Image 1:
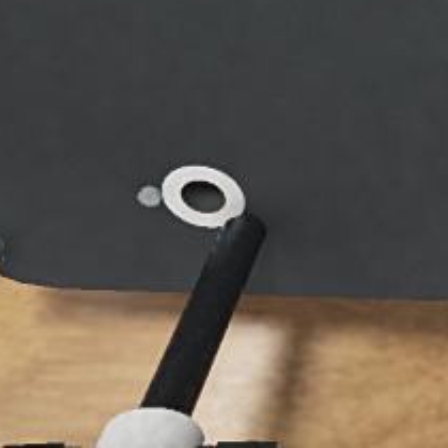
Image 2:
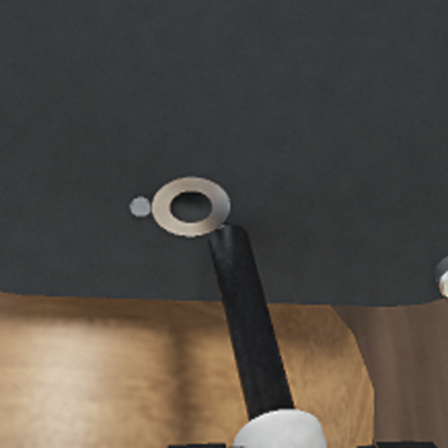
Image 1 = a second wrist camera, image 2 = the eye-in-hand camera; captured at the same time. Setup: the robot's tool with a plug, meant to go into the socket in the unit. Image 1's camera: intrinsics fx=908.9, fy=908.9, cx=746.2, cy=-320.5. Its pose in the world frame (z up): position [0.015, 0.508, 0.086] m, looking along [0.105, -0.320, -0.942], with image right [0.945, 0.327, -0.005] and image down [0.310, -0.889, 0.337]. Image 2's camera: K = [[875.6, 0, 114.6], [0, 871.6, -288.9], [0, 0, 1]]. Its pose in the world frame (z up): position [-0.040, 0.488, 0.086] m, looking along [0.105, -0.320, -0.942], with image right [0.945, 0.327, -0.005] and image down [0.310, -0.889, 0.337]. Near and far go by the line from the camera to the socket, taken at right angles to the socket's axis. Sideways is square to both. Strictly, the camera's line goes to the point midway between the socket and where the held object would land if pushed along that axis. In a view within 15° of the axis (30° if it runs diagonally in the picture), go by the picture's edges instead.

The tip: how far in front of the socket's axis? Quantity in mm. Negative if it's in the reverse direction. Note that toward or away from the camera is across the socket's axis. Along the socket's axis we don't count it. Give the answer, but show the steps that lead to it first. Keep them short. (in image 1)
Image 1: tip at [246, 224], socket at [203, 196]
Image 2: tip at [227, 234], socket at [190, 206]
Let g be the gap along the axis, d the offset away from image 1's camera, and s the offset to the right in image 1
s ≈ 4.8 mm
In image 1 it looks 0.6 mm out along the axis: 0.82 g + 0.58 d - 0.02 s = 0.6
In image 2 it looks 3.3 mm across the axis (right is positive): -0.62 d + 0.78 s = 3.3
Solving: g = 0.3 mm, d = 0.7 mm
=> -0.7
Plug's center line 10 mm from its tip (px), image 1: [200, 332]
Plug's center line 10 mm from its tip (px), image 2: [252, 337]
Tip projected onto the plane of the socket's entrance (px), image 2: [226, 231]
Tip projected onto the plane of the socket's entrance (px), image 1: [248, 221]

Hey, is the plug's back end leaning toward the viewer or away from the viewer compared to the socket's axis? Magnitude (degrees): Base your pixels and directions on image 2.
3 deg away

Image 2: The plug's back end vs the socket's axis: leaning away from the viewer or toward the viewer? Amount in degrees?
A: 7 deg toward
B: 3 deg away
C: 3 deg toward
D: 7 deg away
B
